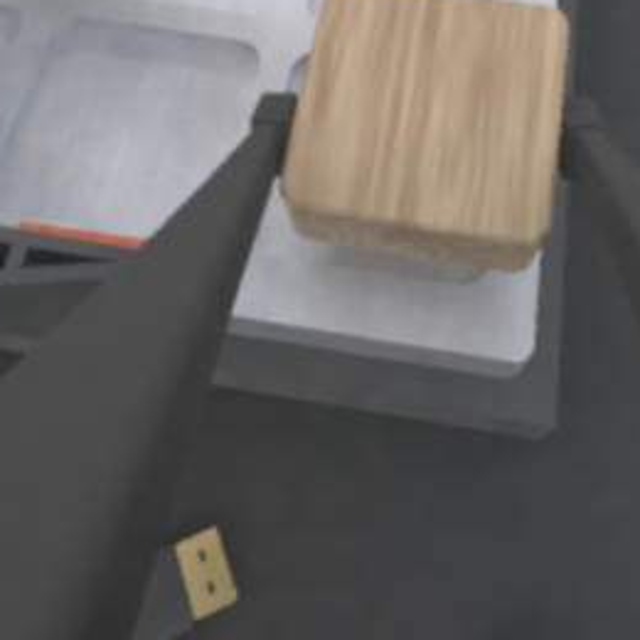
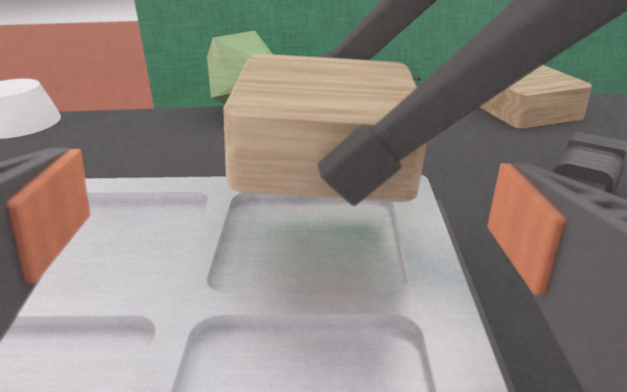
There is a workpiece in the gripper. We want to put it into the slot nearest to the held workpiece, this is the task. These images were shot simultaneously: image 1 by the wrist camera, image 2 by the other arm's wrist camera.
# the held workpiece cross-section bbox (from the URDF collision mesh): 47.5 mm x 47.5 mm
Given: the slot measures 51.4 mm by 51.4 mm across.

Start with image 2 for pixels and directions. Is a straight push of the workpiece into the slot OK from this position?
No. Swing the workpiece's back end 4° to the left, pivoting on its lower end. Move the workpiece 4.4 mm to the left and 8.5 mm toward the viewer. Then slide it straight in.
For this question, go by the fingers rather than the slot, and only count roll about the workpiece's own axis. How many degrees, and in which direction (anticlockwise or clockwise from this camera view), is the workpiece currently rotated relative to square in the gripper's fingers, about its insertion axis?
8°, clockwise
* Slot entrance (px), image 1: (384, 160)
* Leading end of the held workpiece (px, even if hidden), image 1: (426, 142)
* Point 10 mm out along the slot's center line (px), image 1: (386, 140)
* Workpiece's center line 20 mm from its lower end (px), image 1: (430, 101)
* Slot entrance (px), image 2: (309, 233)
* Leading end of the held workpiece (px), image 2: (323, 155)
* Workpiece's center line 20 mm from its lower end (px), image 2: (327, 86)
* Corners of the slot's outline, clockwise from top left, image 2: (234, 190), (389, 188), (413, 292), (201, 293)
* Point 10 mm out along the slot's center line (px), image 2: (308, 203)
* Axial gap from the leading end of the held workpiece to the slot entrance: 20.6 mm
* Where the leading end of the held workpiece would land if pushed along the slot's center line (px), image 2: (324, 217)
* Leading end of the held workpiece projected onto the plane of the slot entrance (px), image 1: (420, 182)
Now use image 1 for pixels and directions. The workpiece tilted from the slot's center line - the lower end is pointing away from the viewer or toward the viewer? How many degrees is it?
Away, 4°
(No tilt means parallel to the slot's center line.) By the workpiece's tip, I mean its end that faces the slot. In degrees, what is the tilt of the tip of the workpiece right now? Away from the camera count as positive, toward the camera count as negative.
+4°
